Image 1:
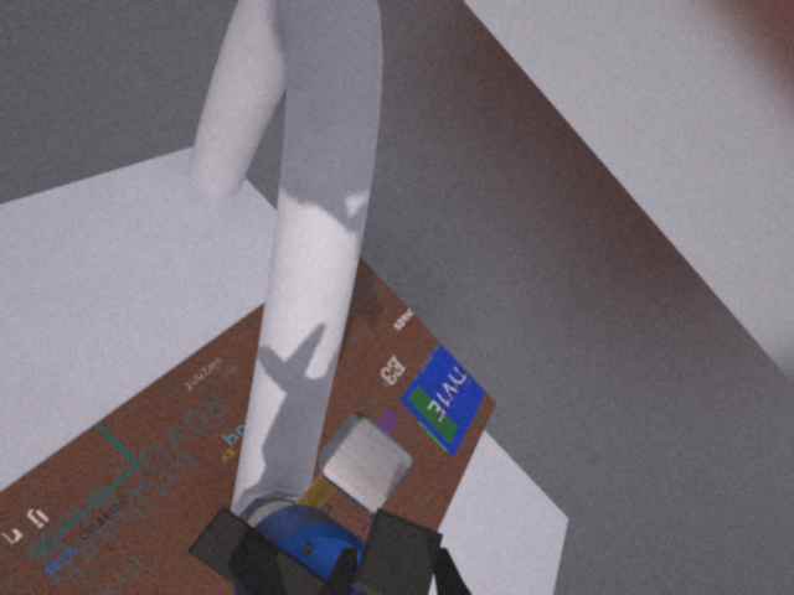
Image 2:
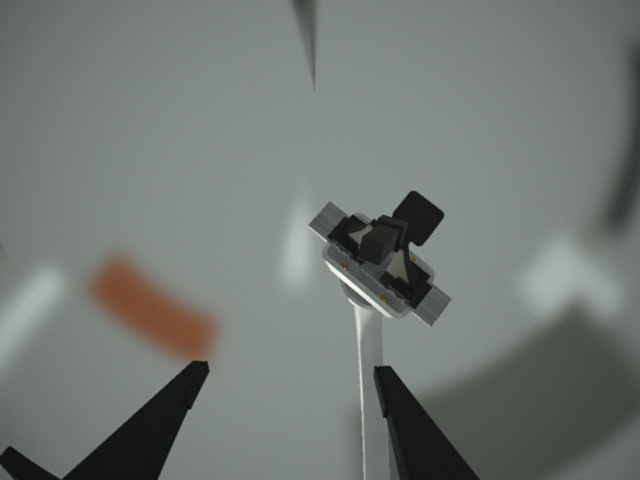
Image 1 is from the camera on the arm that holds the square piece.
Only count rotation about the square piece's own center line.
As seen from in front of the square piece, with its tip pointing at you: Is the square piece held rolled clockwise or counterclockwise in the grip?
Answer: counterclockwise
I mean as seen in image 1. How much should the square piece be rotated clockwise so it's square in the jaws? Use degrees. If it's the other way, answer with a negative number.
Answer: -20
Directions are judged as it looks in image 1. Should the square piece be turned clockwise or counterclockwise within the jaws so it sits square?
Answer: counterclockwise
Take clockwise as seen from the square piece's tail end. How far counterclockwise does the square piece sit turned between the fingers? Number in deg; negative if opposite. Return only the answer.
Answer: -20
